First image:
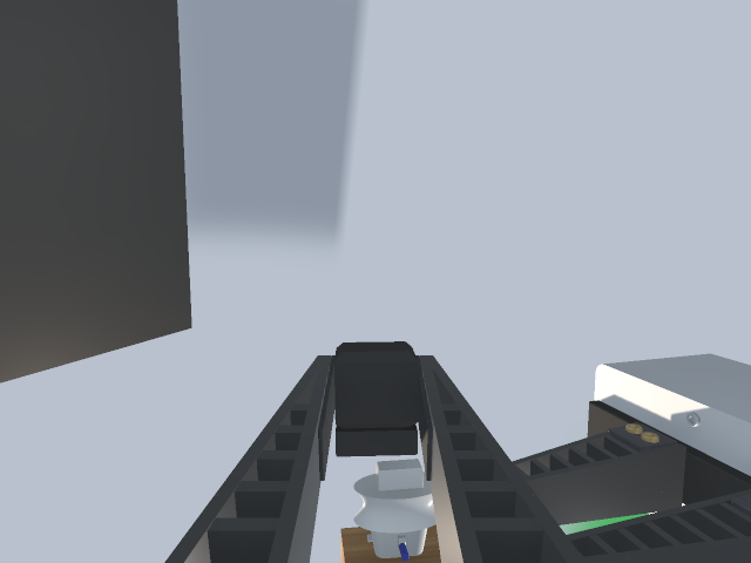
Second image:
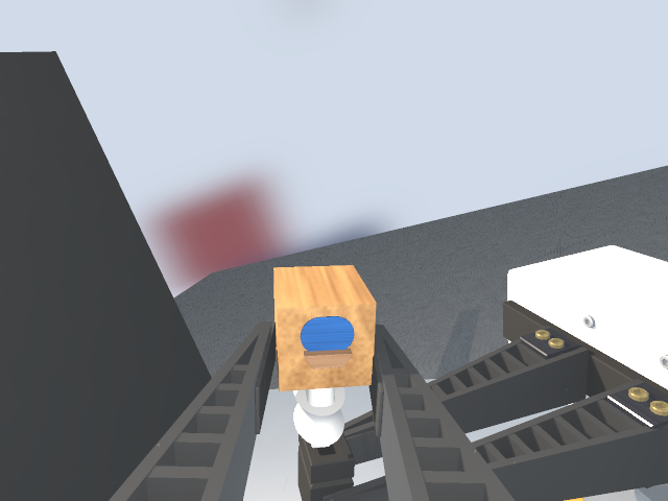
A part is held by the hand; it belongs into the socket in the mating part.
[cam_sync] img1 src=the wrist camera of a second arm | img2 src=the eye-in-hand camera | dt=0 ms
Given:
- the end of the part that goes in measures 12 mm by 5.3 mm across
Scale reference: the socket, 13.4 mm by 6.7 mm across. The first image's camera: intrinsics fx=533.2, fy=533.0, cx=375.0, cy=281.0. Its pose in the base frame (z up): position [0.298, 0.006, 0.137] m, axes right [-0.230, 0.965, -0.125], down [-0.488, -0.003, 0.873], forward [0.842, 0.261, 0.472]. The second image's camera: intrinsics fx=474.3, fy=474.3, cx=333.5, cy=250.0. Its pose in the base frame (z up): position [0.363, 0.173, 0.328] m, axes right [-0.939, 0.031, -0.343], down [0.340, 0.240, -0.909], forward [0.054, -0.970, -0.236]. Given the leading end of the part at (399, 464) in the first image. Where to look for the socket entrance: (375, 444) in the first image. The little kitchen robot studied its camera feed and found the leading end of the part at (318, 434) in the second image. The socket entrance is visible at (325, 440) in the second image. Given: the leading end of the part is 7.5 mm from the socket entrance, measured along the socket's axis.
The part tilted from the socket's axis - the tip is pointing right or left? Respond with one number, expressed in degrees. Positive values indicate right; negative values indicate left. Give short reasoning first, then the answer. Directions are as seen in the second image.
Tip at (318, 434)
30 mm back along its center line: (319, 342)
If it were straight, that would be at (321, 342)
The difference has a component of 1.8 px left
At about 3.58 px/mm, that's 1.8 / 3.58 = 0.5 mm
Its rear end leans asin(0.5 / 30) = 1° that way, so its tip points right
Answer: 1

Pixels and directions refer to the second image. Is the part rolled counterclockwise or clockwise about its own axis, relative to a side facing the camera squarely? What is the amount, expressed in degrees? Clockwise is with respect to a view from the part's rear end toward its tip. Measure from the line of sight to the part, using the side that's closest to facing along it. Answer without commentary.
7° counterclockwise

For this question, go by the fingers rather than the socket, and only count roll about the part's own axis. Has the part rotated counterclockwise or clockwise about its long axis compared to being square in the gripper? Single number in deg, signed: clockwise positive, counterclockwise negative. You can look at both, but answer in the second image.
-8

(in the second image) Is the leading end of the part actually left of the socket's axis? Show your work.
Tip at (318, 434), socket at (325, 440)
Gap along the axis ≈ 7.5 mm
Pushed straight in, it lands at (317, 455)
Its miss has a component of 7.0 px left
Scale that way ≈ 3.24 px/mm
Offset = 7.0 / 3.24 = 2.2 mm
Answer: yes

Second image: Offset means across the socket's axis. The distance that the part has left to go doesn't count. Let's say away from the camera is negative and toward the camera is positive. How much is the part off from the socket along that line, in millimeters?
+7.2 mm

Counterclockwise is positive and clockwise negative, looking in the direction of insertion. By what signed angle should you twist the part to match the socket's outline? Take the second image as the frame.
+6°

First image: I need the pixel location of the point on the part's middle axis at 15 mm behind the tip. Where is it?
(398, 516)

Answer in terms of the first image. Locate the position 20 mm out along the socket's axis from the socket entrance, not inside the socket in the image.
(376, 516)

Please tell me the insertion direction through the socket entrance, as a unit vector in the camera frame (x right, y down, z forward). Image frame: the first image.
[-0.01, -0.99, -0.13]

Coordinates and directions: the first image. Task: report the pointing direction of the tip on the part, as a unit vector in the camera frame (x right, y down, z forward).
[0.00, -0.99, -0.15]

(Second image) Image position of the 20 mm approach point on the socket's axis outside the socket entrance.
(327, 384)

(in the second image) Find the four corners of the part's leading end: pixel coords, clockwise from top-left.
(308, 423), (324, 421), (329, 446), (312, 448)

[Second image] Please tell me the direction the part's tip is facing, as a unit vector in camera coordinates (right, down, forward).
[-0.02, 0.96, 0.27]

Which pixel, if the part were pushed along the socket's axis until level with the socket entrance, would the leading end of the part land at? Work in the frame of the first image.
(399, 438)

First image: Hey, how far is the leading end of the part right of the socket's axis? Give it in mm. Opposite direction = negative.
6.2

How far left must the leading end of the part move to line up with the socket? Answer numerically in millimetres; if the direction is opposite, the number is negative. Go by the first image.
6.2
